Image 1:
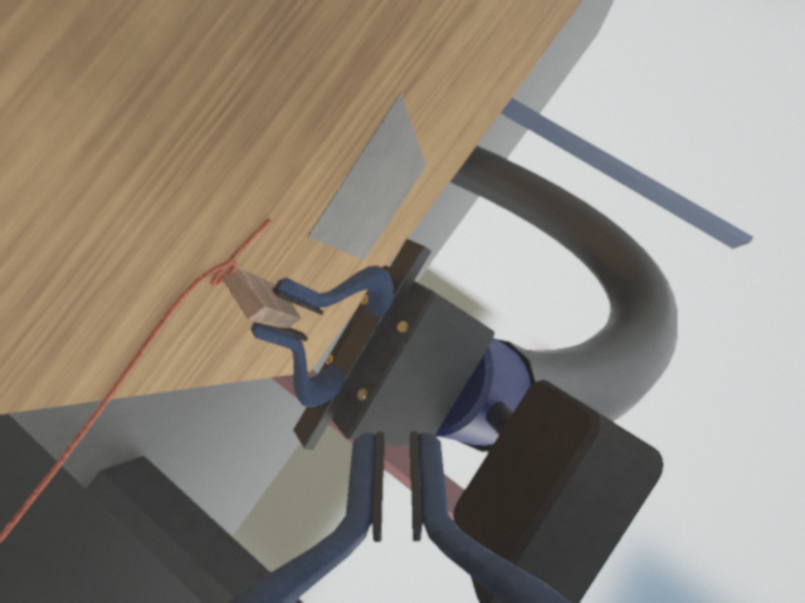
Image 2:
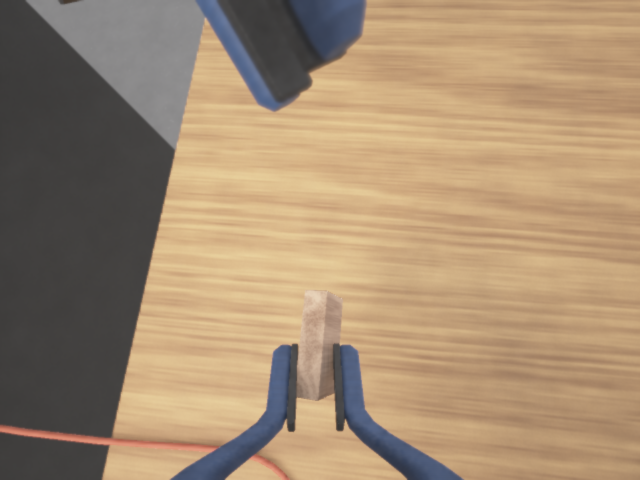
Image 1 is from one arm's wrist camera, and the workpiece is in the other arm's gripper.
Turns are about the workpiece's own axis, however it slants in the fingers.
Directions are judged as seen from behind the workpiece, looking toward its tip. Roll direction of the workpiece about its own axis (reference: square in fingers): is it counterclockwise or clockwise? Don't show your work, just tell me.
Counterclockwise
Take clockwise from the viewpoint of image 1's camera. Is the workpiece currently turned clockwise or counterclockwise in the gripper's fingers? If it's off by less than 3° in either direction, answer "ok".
Clockwise
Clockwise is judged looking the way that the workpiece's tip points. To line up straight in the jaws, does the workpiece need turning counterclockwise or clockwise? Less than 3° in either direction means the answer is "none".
Clockwise
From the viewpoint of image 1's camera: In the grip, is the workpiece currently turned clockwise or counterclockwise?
Clockwise
